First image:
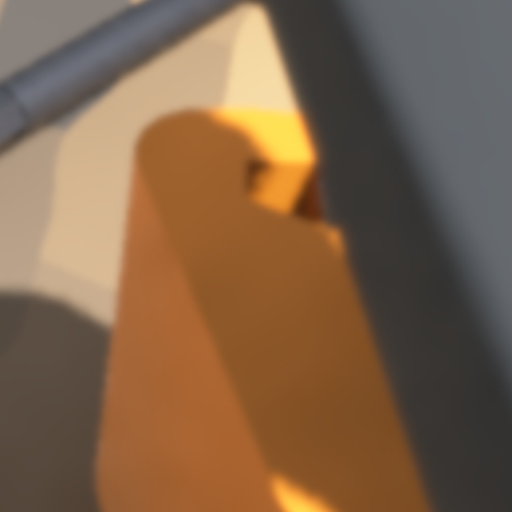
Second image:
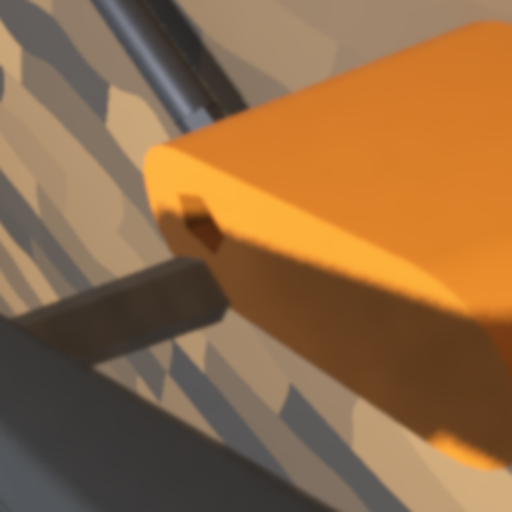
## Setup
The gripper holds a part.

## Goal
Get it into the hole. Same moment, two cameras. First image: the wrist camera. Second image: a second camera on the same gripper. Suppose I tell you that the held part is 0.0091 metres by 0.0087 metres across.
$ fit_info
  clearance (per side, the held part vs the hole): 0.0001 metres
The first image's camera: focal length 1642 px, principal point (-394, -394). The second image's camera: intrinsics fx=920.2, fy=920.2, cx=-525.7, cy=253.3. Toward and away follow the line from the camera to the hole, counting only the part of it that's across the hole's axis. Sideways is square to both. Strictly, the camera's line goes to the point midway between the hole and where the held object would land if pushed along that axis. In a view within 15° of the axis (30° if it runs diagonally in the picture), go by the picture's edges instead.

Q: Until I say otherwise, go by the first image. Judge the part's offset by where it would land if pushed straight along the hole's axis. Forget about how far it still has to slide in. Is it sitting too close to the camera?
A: Yes

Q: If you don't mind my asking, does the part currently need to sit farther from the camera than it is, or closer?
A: farther

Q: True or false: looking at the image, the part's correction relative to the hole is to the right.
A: False

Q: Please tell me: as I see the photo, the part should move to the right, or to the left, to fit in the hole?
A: To the left

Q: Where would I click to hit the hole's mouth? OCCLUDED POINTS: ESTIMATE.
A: (295, 188)

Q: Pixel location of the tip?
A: (374, 215)

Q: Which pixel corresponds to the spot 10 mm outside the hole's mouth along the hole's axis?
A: (309, 89)

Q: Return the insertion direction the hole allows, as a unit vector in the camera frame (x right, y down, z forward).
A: [-0.01, 0.96, 0.29]

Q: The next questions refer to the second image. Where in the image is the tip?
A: (205, 286)

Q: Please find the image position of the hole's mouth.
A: (200, 222)

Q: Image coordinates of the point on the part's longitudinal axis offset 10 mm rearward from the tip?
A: (118, 317)

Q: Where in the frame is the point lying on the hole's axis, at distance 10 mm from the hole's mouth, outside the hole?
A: (121, 251)

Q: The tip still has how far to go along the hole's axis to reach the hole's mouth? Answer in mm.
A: 7.7 mm

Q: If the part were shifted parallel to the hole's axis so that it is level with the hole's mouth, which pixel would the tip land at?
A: (274, 262)

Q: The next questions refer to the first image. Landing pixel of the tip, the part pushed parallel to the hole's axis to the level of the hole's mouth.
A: (361, 296)

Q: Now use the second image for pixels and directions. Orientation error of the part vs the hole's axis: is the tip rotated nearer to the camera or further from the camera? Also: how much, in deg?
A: 1° nearer

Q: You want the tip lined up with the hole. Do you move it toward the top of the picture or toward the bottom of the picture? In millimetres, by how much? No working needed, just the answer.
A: 7.7 mm up

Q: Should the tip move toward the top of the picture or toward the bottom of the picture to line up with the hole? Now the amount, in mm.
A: 7.7 mm up
